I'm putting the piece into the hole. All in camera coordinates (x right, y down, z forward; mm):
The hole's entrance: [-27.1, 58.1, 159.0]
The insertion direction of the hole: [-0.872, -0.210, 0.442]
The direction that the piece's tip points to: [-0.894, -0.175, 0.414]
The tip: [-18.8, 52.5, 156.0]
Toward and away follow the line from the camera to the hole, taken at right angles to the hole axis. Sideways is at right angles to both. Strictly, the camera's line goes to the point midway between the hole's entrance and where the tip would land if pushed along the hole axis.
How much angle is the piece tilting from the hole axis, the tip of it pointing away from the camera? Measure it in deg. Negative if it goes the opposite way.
-1

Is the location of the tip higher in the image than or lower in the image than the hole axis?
Higher

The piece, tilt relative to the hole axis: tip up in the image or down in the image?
Down
